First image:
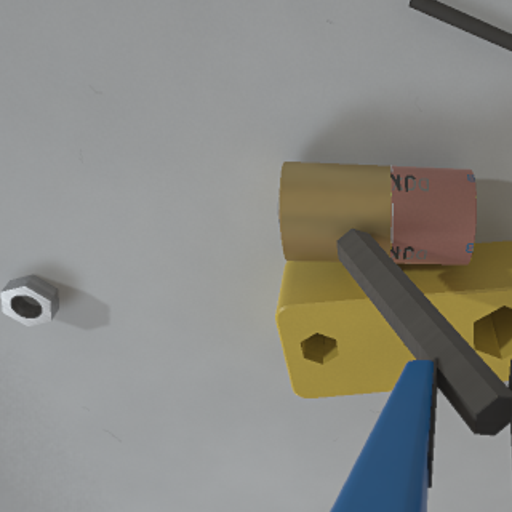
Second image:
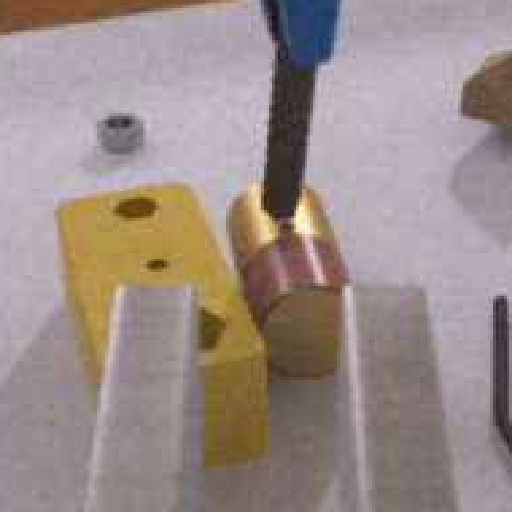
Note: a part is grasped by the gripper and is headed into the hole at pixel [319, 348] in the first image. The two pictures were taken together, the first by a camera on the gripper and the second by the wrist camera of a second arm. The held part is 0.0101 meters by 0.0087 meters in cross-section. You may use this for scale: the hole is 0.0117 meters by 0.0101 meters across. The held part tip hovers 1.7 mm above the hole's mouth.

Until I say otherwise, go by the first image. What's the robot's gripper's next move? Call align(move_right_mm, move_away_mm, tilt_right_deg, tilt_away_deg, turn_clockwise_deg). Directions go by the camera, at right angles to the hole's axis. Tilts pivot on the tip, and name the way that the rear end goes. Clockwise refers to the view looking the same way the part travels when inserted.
align(-7.2, 35.3, -22, 4, -2)
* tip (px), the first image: [353, 245]
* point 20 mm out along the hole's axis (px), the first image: [315, 395]
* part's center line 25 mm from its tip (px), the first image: [393, 293]
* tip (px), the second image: [280, 206]
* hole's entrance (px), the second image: [136, 208]
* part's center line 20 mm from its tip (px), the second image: [286, 153]
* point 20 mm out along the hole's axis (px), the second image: [129, 136]
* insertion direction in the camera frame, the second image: [0.04, 0.90, 0.43]
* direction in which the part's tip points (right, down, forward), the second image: [-0.06, 0.68, 0.73]
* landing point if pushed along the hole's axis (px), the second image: [280, 212]
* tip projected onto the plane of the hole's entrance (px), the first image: [353, 242]
